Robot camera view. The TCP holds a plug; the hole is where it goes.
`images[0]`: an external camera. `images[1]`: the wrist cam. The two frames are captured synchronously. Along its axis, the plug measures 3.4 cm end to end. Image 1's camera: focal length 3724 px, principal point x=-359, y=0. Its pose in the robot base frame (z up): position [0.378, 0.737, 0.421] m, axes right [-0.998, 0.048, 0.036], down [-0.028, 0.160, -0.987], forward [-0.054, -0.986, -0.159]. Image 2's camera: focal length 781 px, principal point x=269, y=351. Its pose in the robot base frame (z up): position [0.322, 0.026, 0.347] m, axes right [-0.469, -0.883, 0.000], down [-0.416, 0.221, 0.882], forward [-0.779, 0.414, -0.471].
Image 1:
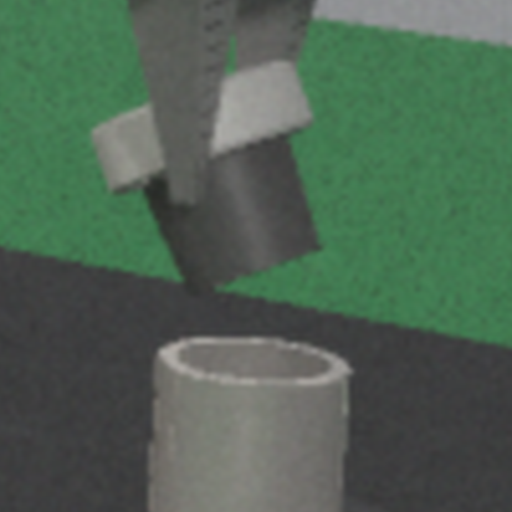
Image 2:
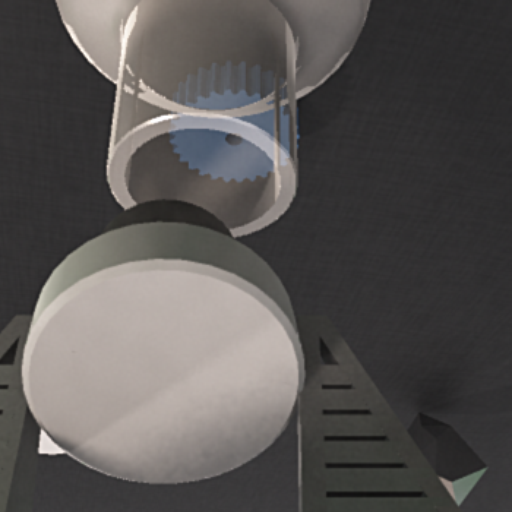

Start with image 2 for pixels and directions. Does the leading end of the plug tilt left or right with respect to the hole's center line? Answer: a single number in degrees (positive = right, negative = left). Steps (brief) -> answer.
Leading end at x=167, y=266
30 mm back along its center line: x=166, y=370
If it were straight, that would be at x=156, y=429
The difference has a component of 8.2 px right
At about 6.87 px/mm, that's 8.2 / 6.87 = 1.2 mm
Its tail end leans asin(1.2 / 30) = 2° that way, so its leading end points left
Answer: -2
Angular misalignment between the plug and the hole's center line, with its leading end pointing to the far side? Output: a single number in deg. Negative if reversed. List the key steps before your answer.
If it were straight, the plug would be seen about 56° from end-on
It's seen about 29° from end-on
Its tail end leans 56 - 29 = 27° to the near side, so its leading end points to the far side
Answer: 27
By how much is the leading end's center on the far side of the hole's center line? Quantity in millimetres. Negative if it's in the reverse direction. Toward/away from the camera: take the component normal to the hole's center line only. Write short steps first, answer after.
Image 2: leading end at x=167, y=266, hole at x=203, y=184
Image 1: leading end at x=255, y=272, hole at x=253, y=360
Let g be the gap along the axis, d the offset away from image 2's camera, and s the offset to the right in image 2
s ≈ -5.2 mm
In image 2 it looks 14.3 mm out along the axis: 0.77 g + 0.64 d + 0.02 s = 14.3
In image 1 it looks -0.6 mm across the axis (right is positive): 0.92 d + 0.38 s = -0.6
Solving: g = 17.5 mm, d = 1.5 mm
Answer: 1.5
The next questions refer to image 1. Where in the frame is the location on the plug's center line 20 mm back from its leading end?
x=216, y=167
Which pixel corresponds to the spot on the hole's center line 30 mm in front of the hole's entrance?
x=264, y=198
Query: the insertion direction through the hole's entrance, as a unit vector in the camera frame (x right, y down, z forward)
[-0.04, 0.99, 0.16]
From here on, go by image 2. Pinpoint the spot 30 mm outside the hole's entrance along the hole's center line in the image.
x=195, y=328
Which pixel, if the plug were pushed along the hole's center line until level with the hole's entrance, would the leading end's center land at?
x=173, y=187
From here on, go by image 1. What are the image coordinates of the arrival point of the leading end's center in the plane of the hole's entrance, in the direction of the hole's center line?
x=249, y=367
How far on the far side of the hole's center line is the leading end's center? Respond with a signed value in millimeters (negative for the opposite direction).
-5.4
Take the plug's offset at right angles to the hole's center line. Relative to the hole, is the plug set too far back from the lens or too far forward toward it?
Too far forward toward the lens, 5.4 mm.
